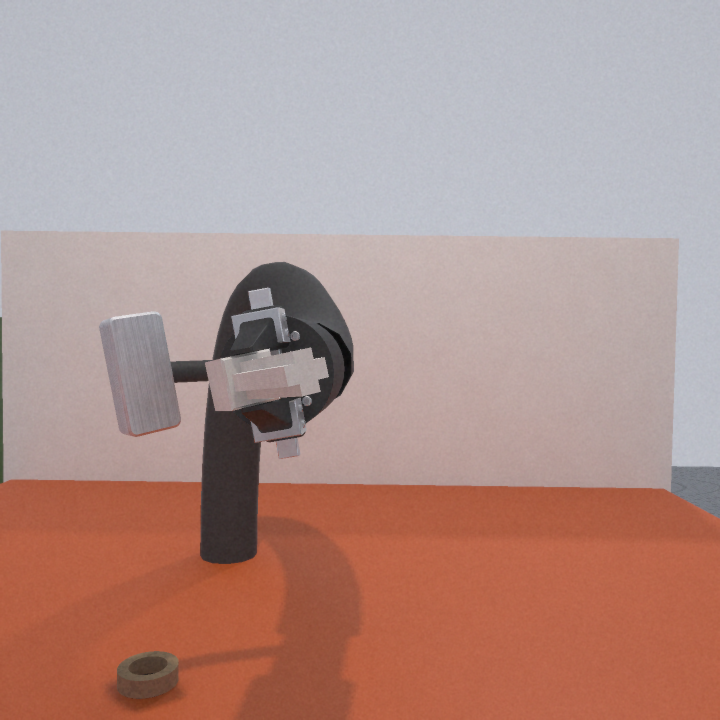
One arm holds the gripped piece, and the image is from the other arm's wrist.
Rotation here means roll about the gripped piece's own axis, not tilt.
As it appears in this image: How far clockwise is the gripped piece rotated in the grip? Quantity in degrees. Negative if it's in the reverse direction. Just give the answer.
-2
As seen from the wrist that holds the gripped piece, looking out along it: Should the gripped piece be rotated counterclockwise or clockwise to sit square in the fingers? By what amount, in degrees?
2 deg counterclockwise
